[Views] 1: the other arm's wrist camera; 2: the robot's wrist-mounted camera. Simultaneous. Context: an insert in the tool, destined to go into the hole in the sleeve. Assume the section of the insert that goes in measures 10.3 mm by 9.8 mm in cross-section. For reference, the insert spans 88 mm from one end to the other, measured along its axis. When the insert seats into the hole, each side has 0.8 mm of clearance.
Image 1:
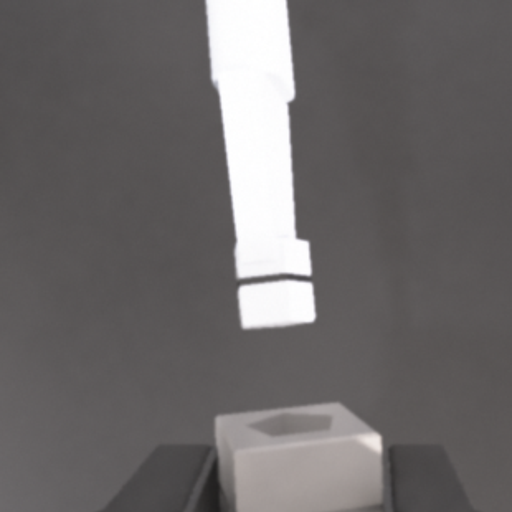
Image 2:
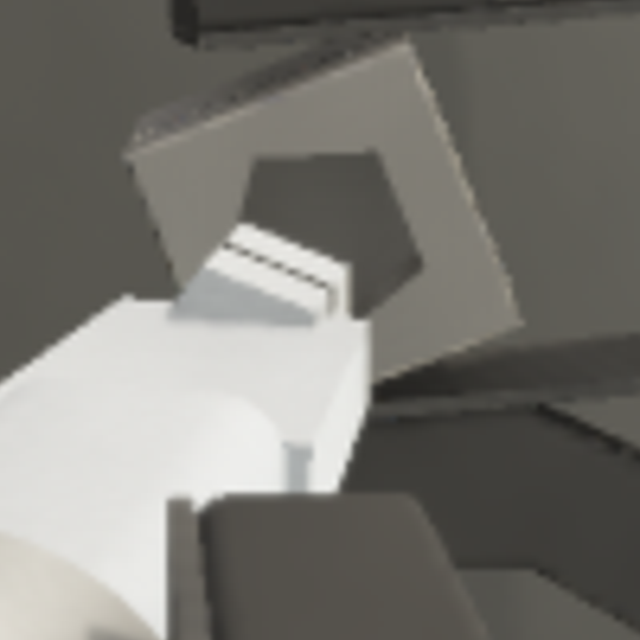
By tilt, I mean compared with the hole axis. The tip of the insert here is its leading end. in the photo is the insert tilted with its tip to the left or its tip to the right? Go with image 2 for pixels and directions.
right

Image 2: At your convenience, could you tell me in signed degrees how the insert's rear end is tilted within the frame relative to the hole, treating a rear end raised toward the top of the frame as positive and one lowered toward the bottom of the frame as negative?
-4.4°

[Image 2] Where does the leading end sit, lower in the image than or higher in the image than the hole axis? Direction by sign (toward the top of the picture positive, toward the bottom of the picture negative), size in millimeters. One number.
-2.3

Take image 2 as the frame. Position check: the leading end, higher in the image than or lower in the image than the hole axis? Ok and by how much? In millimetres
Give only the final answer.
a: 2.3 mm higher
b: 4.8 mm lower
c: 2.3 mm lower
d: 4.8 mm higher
c

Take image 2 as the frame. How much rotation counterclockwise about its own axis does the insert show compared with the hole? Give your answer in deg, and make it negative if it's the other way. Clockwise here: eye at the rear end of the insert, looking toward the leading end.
-23.8
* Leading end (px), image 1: (275,324)
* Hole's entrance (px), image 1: (292,423)
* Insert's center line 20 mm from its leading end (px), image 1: (262,180)
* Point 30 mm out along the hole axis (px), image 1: (282,196)
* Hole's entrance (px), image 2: (322,240)
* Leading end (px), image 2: (272,314)
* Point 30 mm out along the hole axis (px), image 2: (324,326)
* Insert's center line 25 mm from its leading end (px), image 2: (173,437)
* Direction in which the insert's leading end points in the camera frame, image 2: [0.28, -0.03, 0.96]
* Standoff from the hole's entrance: 12.8 mm
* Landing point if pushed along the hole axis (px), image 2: (274,278)
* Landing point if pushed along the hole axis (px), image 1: (279,418)

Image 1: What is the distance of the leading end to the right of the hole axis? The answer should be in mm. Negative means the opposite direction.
-1.7

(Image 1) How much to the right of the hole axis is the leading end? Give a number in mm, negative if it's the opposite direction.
-1.7

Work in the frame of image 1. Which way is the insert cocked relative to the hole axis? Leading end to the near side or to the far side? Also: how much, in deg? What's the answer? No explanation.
Near side, 11.2°
